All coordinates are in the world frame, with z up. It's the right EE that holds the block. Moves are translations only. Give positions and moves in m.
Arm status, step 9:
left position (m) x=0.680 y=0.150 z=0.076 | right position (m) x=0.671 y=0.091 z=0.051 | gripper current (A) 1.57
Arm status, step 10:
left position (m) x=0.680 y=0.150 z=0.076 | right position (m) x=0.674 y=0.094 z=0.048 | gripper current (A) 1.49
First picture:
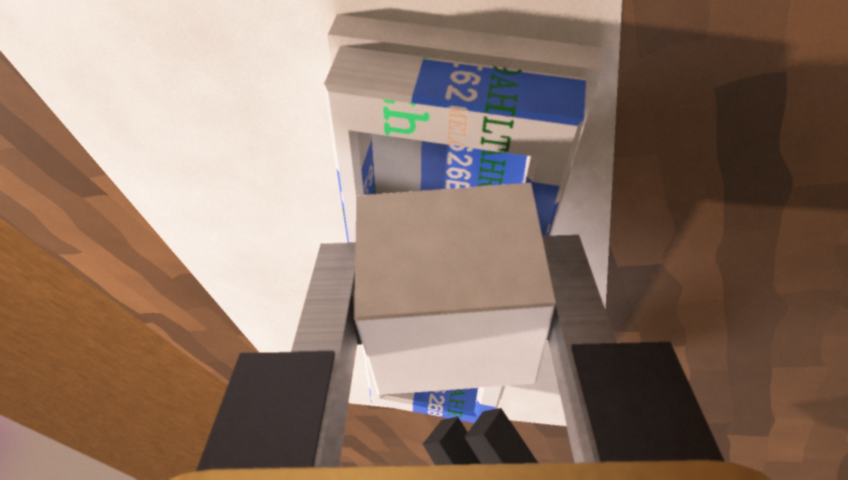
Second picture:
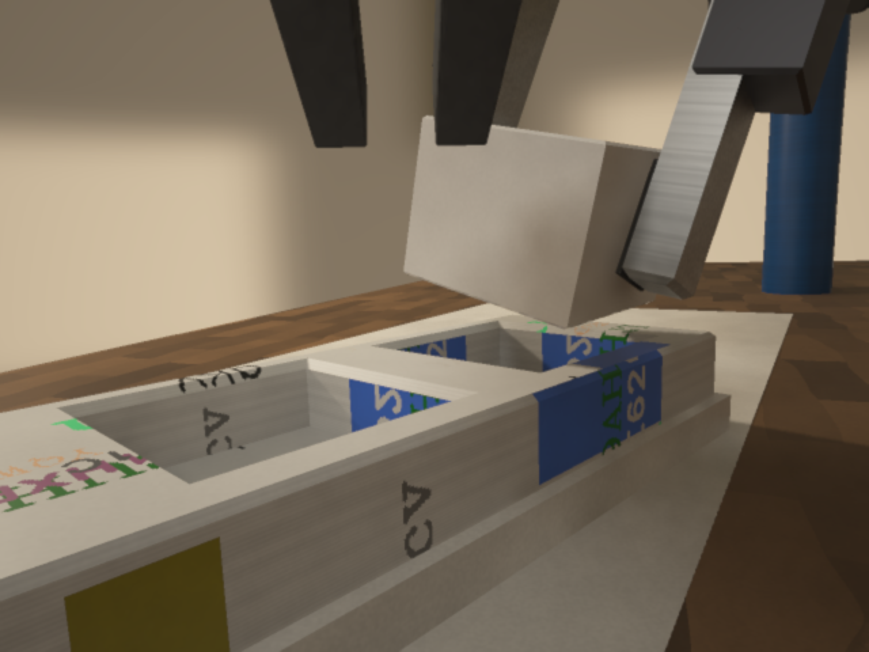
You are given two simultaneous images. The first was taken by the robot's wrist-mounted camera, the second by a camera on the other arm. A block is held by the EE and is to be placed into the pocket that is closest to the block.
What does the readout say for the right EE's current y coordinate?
0.094 m
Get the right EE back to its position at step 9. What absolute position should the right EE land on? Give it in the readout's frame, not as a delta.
x=0.671 y=0.091 z=0.051
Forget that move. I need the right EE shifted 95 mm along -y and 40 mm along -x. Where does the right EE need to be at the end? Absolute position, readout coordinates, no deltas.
x=0.634 y=-0.001 z=0.048
